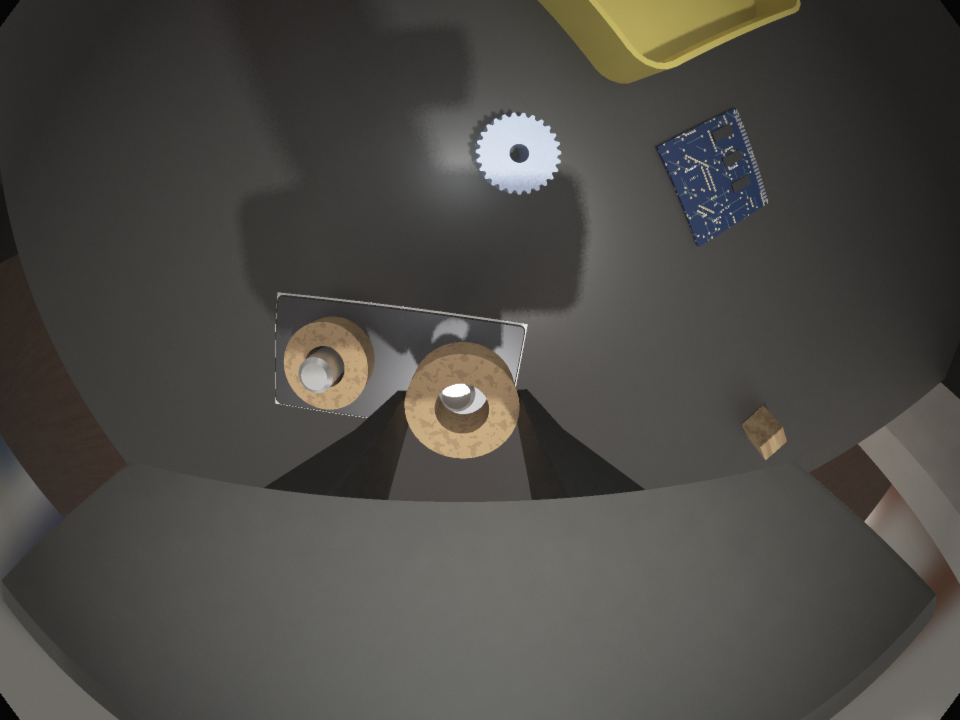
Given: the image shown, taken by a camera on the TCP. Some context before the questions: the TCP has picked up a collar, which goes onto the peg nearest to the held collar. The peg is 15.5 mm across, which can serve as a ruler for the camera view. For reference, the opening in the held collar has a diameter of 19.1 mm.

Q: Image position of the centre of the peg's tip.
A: (456, 395)
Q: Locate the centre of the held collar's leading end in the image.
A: (463, 391)
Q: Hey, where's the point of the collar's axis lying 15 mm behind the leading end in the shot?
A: (461, 408)
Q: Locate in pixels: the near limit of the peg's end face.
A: (454, 382)
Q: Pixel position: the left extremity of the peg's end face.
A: (442, 397)
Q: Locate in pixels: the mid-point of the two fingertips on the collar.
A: (462, 404)
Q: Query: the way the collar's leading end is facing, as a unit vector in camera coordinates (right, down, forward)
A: [-0.01, -0.30, 0.96]
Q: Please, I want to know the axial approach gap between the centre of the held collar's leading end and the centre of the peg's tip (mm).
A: 2.9 mm
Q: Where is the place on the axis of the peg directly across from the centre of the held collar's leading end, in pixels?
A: (456, 398)
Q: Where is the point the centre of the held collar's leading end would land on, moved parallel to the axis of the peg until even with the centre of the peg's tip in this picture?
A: (462, 389)
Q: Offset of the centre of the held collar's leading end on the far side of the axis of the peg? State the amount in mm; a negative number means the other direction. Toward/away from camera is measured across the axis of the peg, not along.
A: -2.4
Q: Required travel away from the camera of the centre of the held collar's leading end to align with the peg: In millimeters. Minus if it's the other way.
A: +2.4
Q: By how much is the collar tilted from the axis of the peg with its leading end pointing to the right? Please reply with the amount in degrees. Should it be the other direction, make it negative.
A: +5
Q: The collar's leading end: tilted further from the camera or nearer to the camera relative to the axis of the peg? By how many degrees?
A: nearer, 2°
